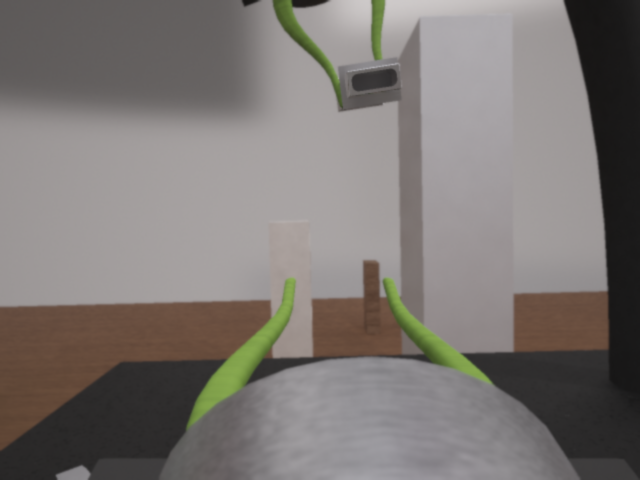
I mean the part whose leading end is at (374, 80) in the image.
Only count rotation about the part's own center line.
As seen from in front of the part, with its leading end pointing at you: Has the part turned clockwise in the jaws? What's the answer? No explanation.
yes

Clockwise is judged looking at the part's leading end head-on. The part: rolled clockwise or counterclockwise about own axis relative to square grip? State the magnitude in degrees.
clockwise, 10 degrees

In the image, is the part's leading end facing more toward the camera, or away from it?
toward

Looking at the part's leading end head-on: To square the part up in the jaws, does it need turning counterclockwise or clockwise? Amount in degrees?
counterclockwise, 10 degrees

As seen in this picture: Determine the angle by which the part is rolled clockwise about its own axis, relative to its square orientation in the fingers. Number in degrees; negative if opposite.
10
